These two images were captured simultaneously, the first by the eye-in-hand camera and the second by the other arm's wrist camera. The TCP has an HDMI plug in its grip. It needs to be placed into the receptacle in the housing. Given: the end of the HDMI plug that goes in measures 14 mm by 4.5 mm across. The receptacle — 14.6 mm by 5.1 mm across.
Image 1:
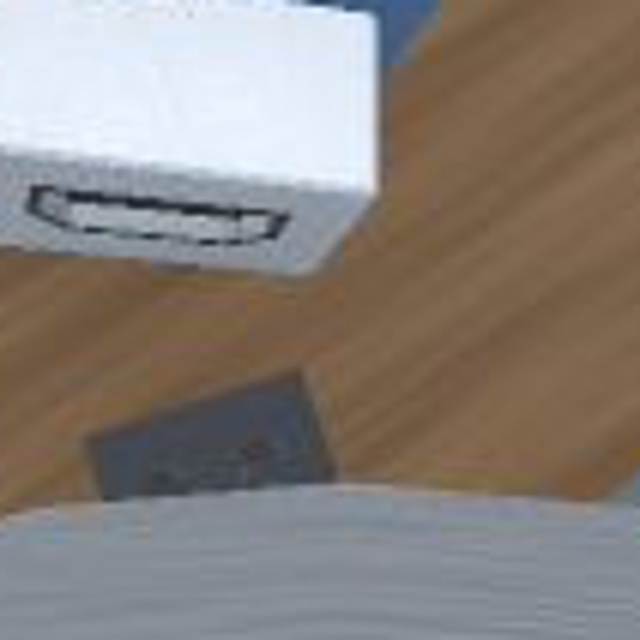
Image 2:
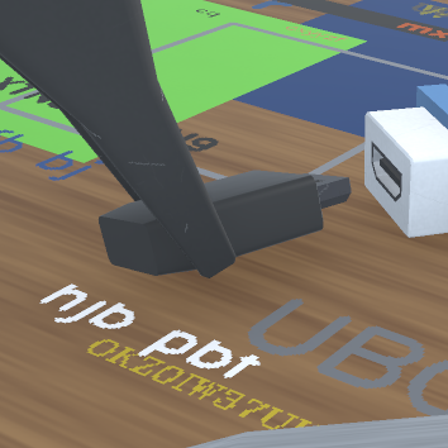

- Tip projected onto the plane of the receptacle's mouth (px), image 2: x=391, y=180
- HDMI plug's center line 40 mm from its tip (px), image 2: x=132, y=243

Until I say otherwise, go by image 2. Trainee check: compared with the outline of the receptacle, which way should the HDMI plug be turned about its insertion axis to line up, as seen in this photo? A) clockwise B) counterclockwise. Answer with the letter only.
A

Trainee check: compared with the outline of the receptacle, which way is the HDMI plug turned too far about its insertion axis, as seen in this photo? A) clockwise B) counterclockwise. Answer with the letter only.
B
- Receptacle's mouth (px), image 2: x=386, y=173

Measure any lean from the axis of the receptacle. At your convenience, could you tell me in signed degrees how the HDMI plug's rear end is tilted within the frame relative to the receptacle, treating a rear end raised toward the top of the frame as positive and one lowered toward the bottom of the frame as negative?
-8°

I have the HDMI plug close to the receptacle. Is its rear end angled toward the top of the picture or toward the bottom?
Bottom
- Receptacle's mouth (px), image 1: x=155, y=218

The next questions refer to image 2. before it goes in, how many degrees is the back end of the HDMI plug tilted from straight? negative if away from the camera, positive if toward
+18°

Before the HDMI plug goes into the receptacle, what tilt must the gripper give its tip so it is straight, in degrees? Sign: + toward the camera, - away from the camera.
+18°
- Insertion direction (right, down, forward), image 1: [0.00, -0.98, 0.18]

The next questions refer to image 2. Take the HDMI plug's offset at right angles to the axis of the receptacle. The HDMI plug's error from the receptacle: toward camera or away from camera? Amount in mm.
Toward camera, 2.4 mm.

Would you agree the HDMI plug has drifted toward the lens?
Yes
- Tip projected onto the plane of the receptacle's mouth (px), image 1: x=196, y=224
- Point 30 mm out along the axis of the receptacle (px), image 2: x=230, y=191
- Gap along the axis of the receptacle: 12.2 mm
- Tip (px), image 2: x=329, y=187
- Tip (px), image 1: x=194, y=407

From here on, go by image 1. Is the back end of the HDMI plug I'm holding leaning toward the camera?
No.

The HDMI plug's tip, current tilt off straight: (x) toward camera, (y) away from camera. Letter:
x
